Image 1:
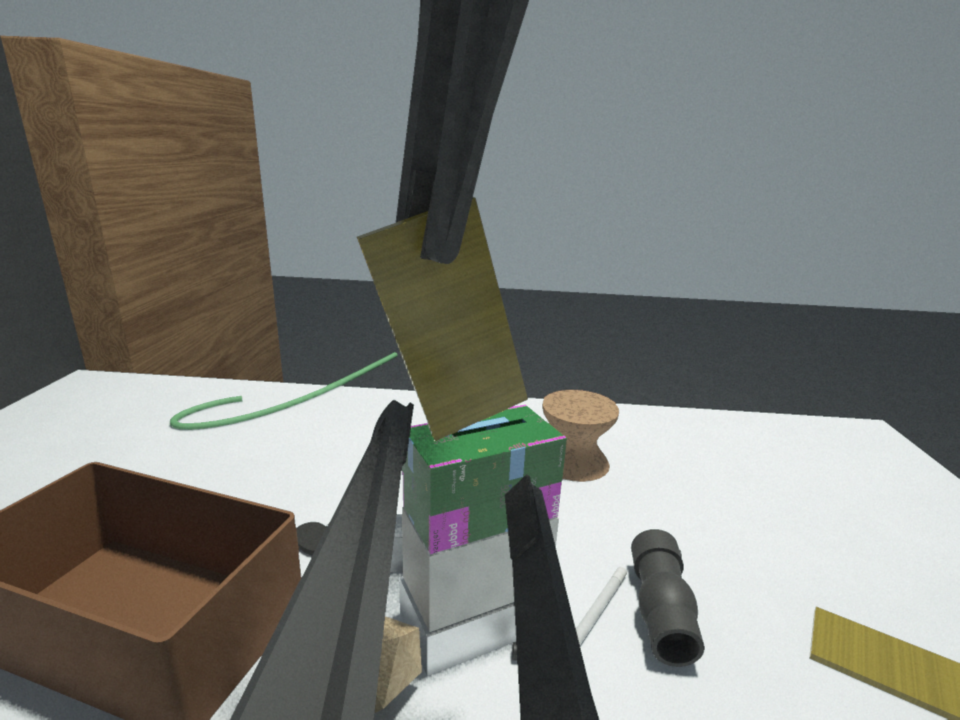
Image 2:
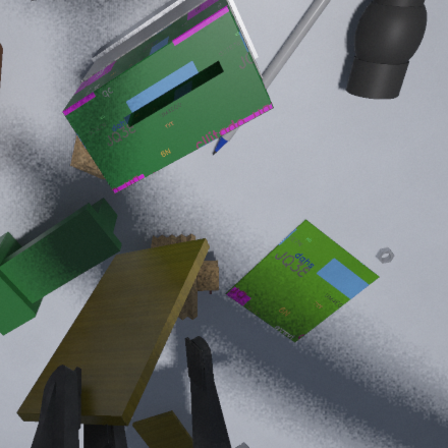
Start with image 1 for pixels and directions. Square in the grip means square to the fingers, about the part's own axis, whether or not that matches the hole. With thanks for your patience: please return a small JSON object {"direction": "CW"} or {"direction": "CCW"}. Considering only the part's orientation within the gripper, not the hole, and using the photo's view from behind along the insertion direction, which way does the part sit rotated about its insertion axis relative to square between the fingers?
{"direction": "CW"}
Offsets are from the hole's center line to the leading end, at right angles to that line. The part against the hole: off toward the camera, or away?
toward the camera
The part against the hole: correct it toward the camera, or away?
away
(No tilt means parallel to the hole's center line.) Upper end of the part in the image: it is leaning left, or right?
left
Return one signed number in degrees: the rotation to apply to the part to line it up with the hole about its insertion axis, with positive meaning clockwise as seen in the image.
-6
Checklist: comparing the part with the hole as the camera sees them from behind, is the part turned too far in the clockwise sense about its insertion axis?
Yes
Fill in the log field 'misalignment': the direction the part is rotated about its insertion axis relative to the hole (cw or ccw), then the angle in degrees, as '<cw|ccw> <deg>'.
cw 6
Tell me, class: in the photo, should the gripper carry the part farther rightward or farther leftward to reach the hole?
It should carry it farther rightward.
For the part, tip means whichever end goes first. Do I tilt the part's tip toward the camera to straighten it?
Yes.
